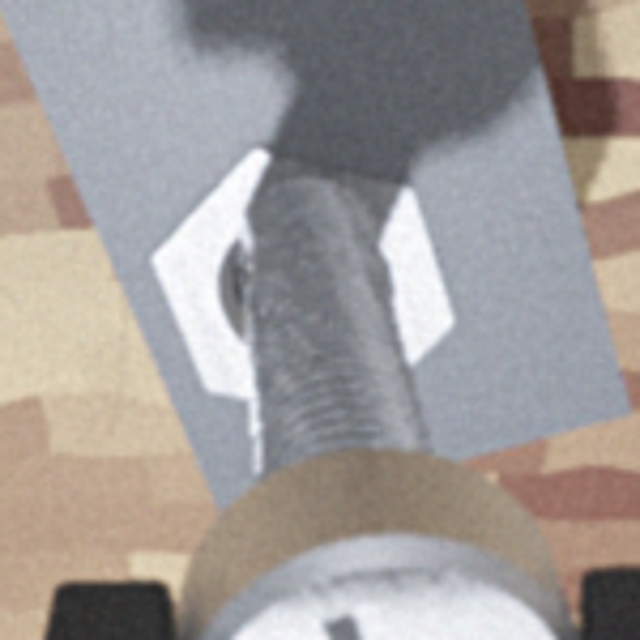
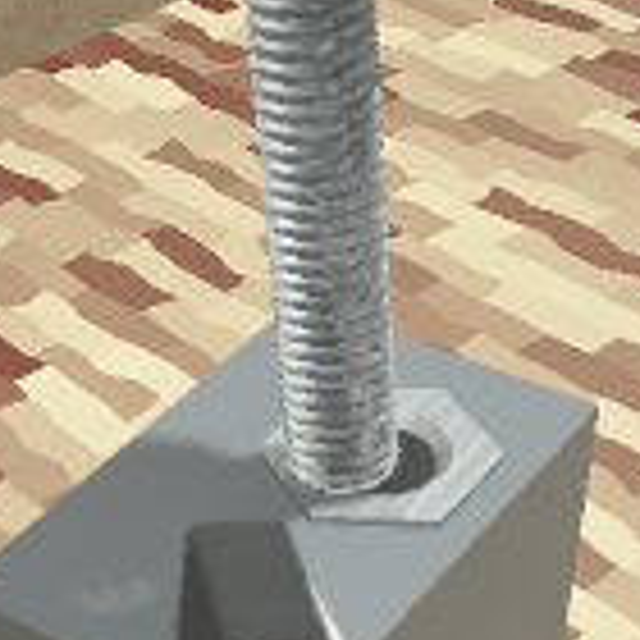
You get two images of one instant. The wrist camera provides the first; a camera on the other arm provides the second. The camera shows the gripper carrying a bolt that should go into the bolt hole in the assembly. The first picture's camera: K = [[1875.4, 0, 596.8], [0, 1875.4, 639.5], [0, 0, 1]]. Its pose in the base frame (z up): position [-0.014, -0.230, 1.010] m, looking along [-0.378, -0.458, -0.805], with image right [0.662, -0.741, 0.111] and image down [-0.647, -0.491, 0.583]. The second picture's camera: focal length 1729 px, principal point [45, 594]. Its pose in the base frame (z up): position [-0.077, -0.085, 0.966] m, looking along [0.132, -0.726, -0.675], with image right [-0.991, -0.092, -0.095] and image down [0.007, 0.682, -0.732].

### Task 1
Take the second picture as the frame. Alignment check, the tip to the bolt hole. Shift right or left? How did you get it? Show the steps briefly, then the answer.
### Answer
Tip at [343, 463], bolt hole at [379, 450]
Gap along the axis ≈ 0.8 mm
Pushed straight in, it lands at [342, 467]
Its miss has a component of 35.6 px left
Scale that way ≈ 7.06 px/mm
Offset = 35.6 / 7.06 = 5.0 mm
Answer: right

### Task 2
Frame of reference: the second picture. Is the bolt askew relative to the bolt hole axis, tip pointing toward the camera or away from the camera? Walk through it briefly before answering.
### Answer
If it were straight, the bolt would be seen about 51° from end-on
It's seen about 54° from end-on
Its tail end leans 54 - 51 = 3° away from the camera, so its tip points toward the camera
Answer: toward

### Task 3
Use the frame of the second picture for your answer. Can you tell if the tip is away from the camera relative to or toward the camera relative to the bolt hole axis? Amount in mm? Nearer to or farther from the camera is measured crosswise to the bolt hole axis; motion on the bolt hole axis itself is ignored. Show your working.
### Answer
The second picture: tip at [343, 463], bolt hole at [379, 450]
The first picture: tip at [307, 241], bolt hole at [306, 291]
Let g be the gap along the axis, d the offset away from the second picture's camera, and s the offset to the right in the second picture
s ≈ -5.0 mm
In the second picture it looks -2.0 mm out along the axis: 0.79 g + 0.62 d + 0.01 s = -2.0
In the first picture it looks -0.1 mm across the axis (right is positive): 0.78 d - 0.62 s = -0.1
Solving: g = 0.8 mm, d = -4.1 mm
Answer: 4.1 mm toward

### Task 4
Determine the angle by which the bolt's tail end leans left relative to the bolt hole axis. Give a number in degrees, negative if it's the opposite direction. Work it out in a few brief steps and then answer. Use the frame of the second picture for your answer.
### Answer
Tip at [343, 463]
50 mm back along its center line: [320, 140]
If it were straight, that would be at [351, 146]
The difference has a component of 31.9 px left
At about 8.17 px/mm, that's 31.9 / 8.17 = 3.9 mm
Its tail end leans asin(3.9 / 50) = 4° that way, so its tip points right
Answer: +4
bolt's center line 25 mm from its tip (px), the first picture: [323, 333]
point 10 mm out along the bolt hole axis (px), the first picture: [305, 329]
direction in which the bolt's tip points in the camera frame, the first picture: [-0.19, -0.55, 0.81]
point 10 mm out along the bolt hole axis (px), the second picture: [381, 394]
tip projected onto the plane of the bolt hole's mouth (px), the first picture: [307, 238]
